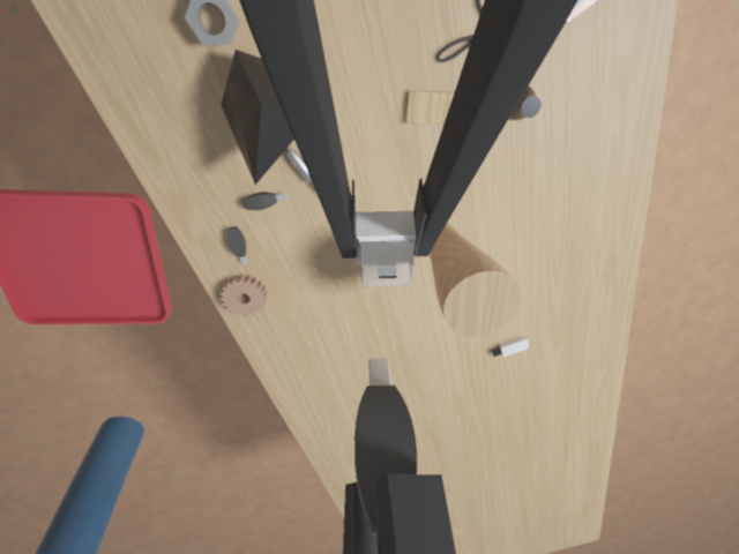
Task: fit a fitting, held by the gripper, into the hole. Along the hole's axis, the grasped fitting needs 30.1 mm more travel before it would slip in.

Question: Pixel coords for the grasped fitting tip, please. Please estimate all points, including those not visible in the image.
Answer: (378, 359)
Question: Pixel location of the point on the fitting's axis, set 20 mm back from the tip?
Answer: (382, 426)
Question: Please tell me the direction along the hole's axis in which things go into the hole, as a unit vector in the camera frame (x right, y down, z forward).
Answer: [-0.04, -0.82, 0.57]
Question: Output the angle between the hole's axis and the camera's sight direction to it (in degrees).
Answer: 56
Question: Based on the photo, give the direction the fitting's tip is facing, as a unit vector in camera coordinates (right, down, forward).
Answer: [-0.04, -0.71, 0.70]
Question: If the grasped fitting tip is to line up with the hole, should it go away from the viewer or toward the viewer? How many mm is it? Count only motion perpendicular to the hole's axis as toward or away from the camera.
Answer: 2 mm away
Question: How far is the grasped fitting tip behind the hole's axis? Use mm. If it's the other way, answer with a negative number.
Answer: -2
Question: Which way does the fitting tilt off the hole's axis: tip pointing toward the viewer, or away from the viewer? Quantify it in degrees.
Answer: 10 degrees away
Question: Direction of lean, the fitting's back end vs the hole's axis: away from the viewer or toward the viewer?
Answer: toward
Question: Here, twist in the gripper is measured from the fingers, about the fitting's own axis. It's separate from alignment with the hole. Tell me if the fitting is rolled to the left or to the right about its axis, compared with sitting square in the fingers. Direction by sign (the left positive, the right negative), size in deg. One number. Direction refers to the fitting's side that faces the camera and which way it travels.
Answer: 24
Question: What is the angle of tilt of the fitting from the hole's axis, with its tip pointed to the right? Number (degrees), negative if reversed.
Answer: -1
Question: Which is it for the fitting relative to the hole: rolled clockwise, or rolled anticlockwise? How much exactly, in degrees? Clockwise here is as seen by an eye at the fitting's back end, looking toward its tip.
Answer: 1 degree clockwise
